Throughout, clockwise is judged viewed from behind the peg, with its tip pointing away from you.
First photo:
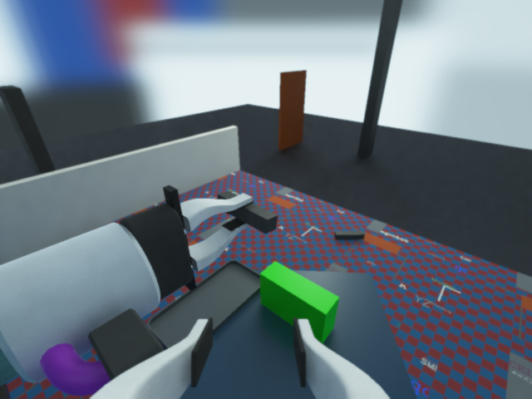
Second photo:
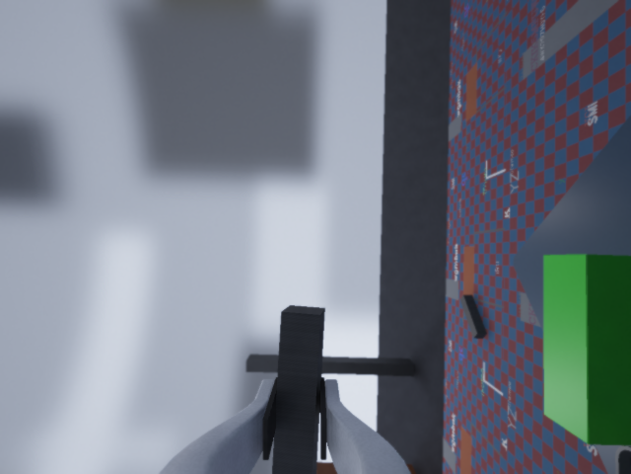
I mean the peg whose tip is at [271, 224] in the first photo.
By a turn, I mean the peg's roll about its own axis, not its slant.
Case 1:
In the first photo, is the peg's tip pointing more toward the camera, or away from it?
Toward

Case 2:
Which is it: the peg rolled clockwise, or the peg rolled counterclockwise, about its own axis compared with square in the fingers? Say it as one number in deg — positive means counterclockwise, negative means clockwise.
8

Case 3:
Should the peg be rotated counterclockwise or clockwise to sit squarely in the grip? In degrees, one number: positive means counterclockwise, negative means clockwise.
-8
